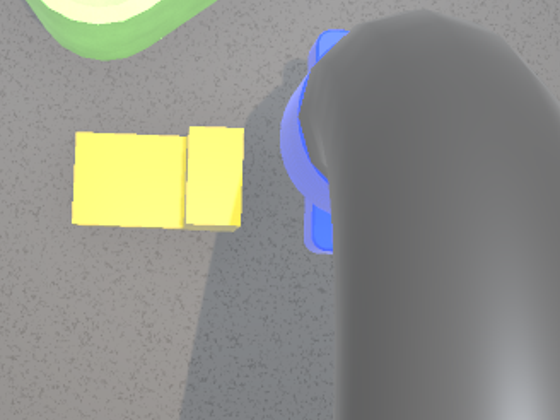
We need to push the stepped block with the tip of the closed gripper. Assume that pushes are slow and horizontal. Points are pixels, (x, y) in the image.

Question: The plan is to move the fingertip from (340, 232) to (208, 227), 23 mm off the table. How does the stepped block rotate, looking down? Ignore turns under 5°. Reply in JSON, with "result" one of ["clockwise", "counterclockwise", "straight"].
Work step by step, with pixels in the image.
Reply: In the image, it goes mostly left.
The center of mass is at (181, 181).
The push's line passes below the center of mass.
Pushing left, below the center of mass, turns it clockwise.
Answer: {"result": "clockwise"}
